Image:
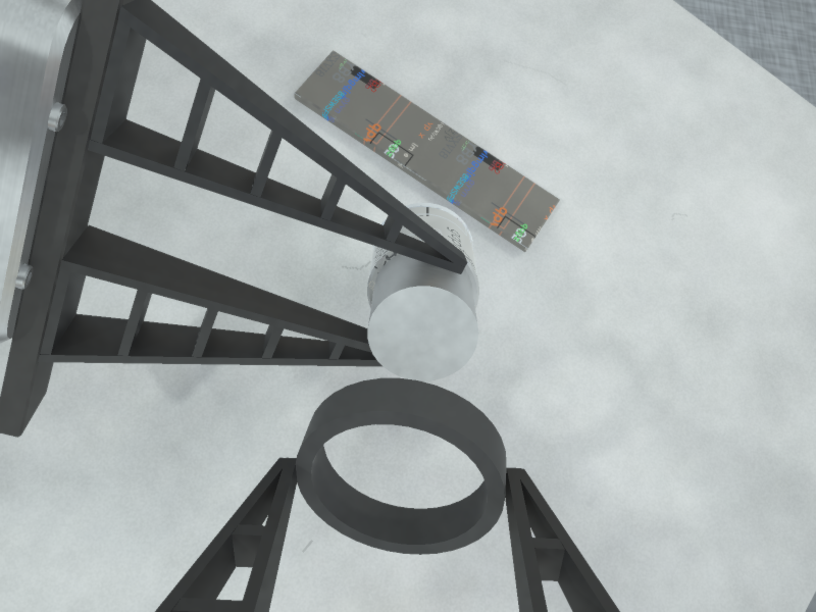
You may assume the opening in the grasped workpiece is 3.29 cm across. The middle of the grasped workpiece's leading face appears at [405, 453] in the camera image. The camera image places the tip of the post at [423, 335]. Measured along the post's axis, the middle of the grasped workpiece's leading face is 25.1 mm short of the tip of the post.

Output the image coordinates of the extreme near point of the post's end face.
[424, 286]
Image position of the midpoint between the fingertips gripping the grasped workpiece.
[401, 472]
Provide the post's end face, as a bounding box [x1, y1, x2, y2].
[368, 286, 478, 381]
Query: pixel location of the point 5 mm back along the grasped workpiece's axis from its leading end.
[401, 473]
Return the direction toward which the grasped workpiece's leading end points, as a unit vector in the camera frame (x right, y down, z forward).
[0.16, -0.57, 0.81]
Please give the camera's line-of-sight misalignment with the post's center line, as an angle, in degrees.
31°
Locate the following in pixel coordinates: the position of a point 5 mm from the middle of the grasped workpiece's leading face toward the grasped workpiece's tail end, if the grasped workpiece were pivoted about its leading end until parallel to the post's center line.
[404, 471]
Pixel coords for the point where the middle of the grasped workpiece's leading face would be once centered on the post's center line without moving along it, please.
[422, 404]
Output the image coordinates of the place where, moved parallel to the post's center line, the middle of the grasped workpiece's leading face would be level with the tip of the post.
[408, 379]
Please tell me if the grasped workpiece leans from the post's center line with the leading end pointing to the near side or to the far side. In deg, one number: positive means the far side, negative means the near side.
-7
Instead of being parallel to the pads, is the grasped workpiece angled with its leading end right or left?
right
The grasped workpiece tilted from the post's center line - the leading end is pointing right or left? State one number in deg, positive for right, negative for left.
8
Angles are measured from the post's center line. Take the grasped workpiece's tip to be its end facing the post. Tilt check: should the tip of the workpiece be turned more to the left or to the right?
left
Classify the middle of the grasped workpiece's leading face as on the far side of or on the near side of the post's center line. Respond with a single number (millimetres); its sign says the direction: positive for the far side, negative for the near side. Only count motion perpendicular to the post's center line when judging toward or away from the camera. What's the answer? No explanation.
11.8
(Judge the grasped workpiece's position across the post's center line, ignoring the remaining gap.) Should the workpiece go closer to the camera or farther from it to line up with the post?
Closer
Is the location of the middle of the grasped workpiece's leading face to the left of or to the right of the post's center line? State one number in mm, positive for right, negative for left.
-3.1
